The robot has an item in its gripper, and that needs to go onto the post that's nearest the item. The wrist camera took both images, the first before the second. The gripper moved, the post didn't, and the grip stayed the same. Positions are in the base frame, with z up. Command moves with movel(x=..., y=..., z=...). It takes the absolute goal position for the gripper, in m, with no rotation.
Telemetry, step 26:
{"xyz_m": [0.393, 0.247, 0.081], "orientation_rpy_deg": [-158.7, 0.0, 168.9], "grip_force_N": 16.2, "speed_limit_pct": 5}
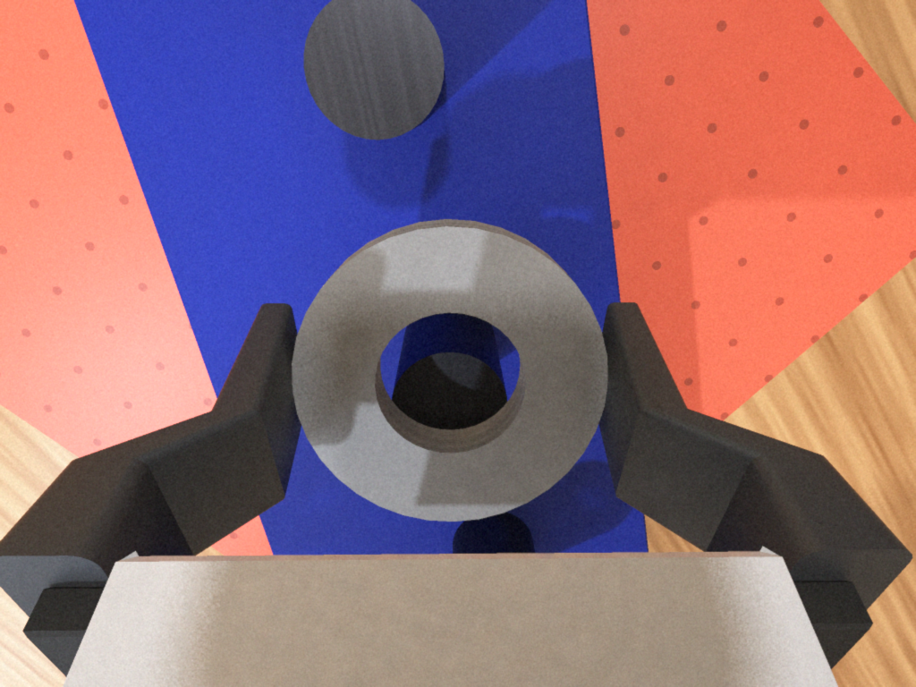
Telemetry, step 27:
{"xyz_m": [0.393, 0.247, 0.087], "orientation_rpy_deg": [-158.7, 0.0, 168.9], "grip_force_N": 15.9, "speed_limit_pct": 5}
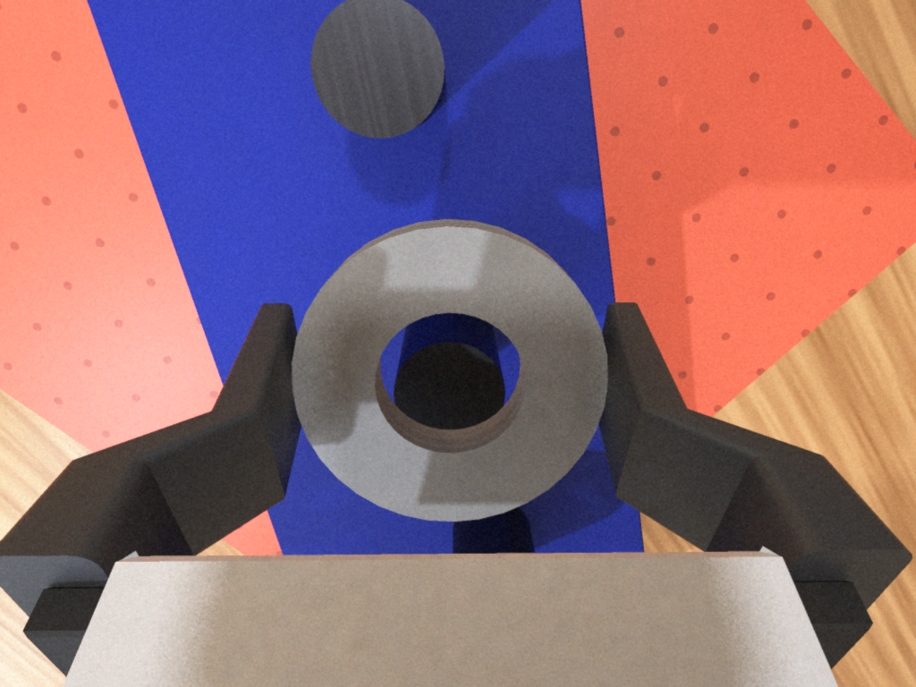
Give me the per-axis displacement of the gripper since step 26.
[0.000, 0.000, 0.006]
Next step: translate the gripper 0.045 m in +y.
movel(x=0.393, y=0.292, z=0.087)
